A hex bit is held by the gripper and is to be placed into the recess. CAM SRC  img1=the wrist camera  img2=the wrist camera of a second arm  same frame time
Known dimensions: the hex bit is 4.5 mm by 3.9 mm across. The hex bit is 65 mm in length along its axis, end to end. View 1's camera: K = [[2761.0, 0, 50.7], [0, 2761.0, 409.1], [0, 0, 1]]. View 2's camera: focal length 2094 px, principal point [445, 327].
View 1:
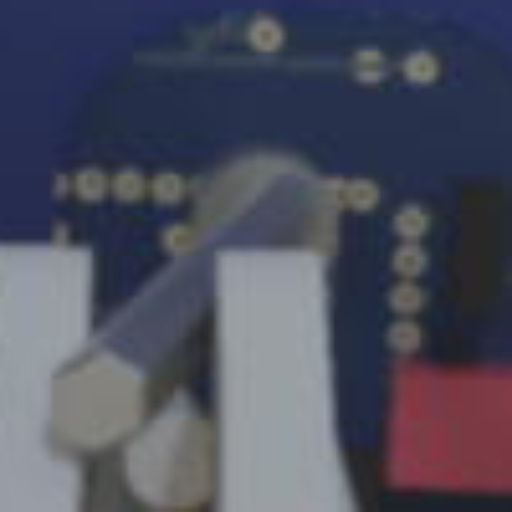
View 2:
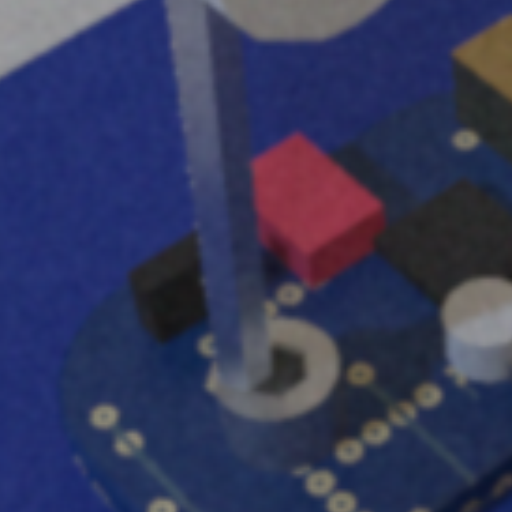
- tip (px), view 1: [287, 202]
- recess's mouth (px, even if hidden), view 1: [265, 229]
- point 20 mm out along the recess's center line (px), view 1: [277, 286]
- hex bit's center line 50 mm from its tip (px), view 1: [158, 339]
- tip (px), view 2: [243, 367]
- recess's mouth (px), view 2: [275, 368]
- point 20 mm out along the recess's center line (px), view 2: [235, 175]
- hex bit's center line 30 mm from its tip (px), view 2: [214, 110]
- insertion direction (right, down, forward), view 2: [0.07, 0.64, 0.77]
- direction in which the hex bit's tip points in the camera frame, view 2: [-0.02, 0.53, 0.85]
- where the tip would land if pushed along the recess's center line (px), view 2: [244, 371]
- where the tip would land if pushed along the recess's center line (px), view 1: [287, 201]

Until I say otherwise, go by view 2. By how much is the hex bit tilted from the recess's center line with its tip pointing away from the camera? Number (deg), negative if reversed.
9

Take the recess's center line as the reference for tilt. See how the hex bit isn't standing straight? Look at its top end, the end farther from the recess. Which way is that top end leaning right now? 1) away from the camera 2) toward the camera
2

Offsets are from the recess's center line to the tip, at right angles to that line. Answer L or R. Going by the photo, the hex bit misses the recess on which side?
L

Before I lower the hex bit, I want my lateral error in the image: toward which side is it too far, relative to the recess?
The left.

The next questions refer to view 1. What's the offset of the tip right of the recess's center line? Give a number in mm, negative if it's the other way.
1

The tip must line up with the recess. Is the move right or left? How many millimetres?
left, 1 mm
